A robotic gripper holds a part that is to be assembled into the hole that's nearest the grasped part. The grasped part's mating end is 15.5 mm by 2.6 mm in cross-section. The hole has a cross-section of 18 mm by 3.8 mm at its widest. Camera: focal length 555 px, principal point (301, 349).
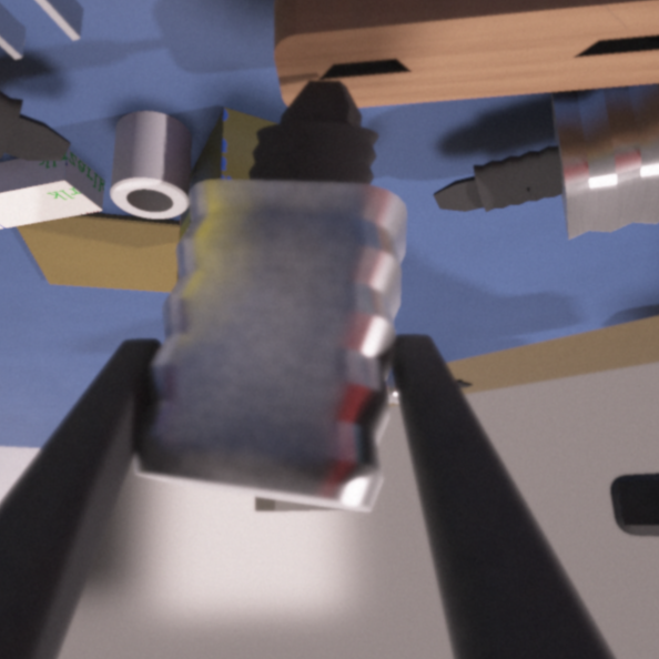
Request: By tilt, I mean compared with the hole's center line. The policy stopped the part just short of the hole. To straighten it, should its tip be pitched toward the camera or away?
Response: Its tip should be pitched toward the camera.
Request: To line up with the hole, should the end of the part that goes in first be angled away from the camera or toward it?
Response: toward
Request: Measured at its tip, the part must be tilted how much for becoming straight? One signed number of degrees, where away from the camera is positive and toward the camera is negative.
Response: -3°
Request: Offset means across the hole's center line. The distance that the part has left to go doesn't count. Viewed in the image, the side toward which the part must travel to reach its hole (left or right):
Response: Right
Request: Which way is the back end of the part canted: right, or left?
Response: It's canted left.
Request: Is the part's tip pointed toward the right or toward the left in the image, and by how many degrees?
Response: Toward the right, 8°
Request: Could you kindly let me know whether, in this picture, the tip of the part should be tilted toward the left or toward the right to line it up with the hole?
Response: The tip should be tilted toward the left.
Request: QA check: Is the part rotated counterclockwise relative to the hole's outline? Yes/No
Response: Yes
